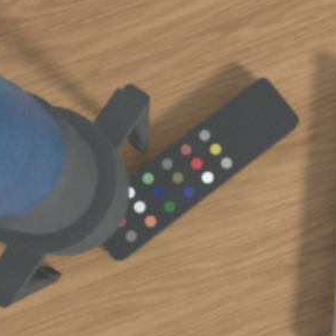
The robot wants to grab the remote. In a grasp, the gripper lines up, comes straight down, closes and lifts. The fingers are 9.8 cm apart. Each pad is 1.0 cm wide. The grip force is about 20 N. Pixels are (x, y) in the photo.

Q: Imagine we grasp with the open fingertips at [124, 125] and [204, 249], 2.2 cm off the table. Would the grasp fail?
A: Yes.
